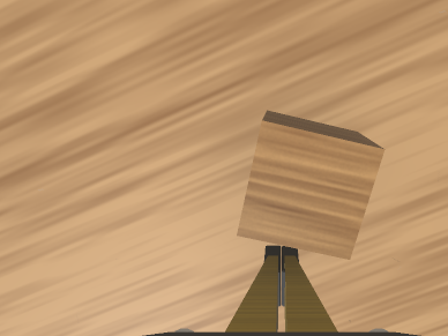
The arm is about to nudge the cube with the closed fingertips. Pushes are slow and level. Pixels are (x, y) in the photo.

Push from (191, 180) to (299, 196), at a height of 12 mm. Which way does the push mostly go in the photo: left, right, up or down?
right

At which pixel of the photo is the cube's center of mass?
(304, 177)

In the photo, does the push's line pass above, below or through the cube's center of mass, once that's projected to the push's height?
Below it

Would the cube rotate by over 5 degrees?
Yes
